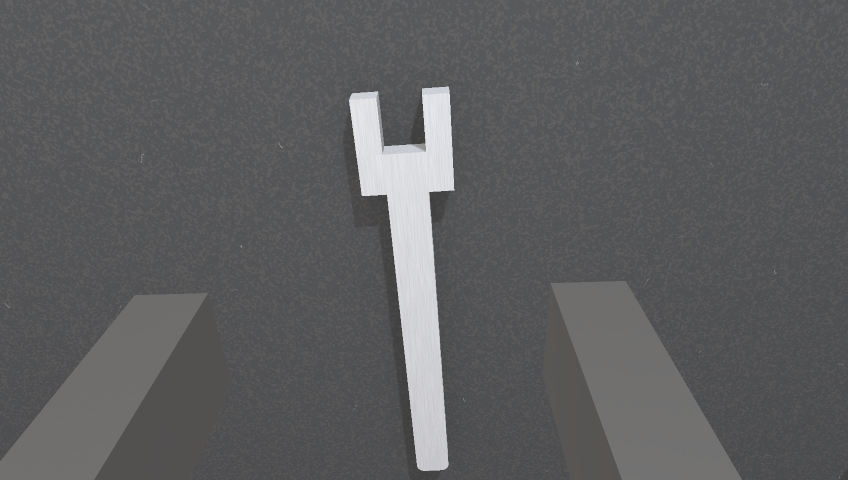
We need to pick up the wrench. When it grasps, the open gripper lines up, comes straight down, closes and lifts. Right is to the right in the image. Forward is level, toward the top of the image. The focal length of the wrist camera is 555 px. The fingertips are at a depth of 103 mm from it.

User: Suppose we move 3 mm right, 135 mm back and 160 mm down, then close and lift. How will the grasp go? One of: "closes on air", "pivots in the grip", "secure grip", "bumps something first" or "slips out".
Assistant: secure grip
